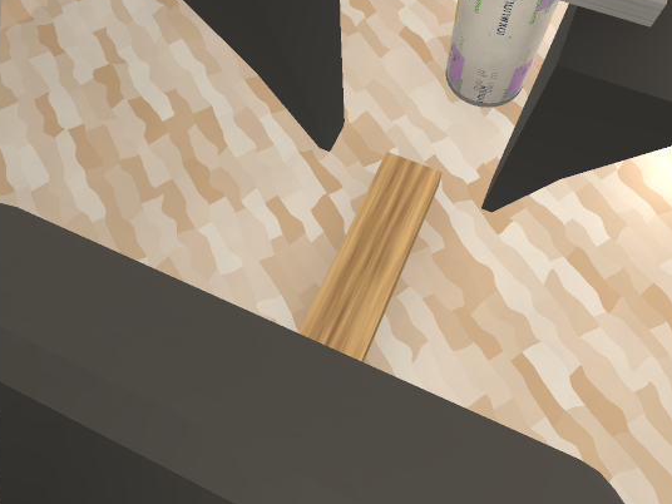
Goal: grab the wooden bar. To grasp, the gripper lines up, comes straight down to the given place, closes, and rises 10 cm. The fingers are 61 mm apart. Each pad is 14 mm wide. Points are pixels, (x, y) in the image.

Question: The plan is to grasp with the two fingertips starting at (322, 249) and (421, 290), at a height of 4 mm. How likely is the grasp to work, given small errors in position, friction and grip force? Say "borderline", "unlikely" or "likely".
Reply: likely
